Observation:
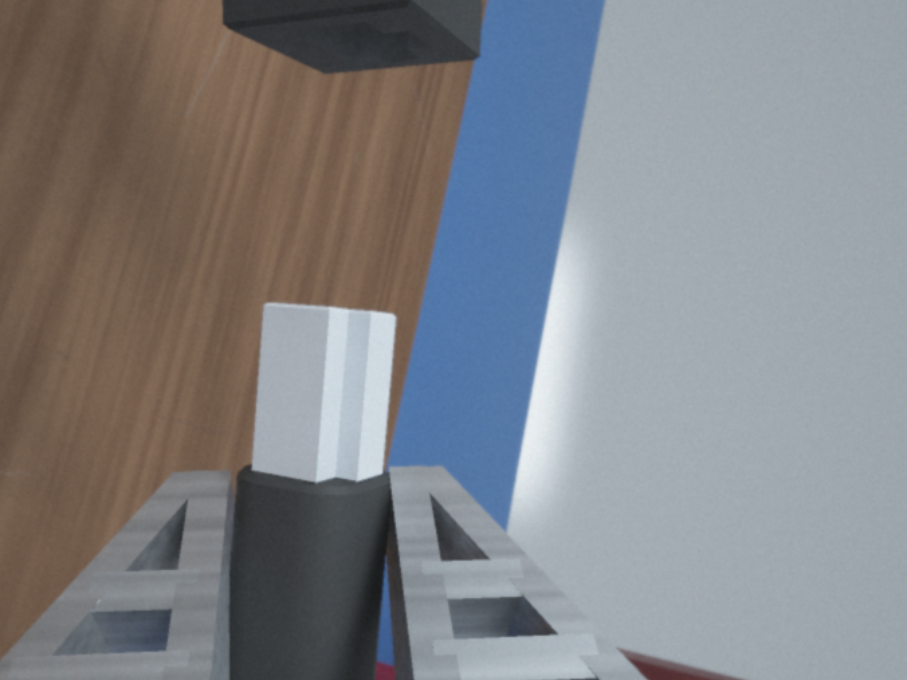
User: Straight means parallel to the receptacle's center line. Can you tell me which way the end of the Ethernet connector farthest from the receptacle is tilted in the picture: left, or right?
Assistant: Left
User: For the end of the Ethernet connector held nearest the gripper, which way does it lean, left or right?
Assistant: left
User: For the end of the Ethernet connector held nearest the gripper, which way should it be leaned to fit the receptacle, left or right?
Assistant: right
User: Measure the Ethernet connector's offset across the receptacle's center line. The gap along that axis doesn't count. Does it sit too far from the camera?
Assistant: Yes.
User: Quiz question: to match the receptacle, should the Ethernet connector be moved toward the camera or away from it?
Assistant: Toward it
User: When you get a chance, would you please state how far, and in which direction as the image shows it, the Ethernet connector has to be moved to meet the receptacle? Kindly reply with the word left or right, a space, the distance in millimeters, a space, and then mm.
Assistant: right 2.3 mm
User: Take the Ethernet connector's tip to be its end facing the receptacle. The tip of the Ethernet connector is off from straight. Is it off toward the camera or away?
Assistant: away
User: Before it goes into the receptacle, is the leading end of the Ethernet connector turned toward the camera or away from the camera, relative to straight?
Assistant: away
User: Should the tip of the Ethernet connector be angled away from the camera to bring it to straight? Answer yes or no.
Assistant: no
